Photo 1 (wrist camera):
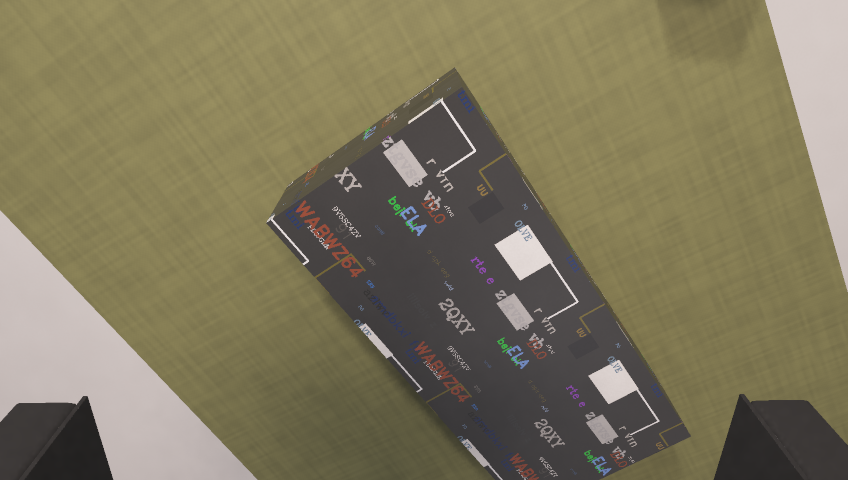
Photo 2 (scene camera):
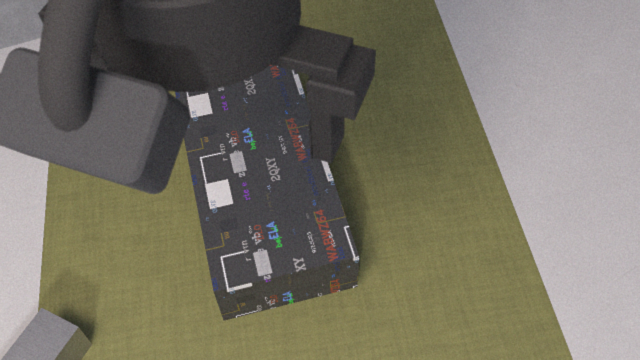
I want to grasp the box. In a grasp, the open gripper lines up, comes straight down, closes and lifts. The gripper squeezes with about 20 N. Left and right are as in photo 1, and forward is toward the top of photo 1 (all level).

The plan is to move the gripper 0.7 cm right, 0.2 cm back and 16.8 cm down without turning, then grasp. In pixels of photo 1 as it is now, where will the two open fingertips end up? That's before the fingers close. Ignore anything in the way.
(317, 143) and (546, 144)

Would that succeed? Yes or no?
No

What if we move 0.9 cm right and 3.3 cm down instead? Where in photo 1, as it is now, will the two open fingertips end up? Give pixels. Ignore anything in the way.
(226, 319) and (690, 318)

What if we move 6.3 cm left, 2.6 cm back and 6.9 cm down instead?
(17, 327) and (360, 327)
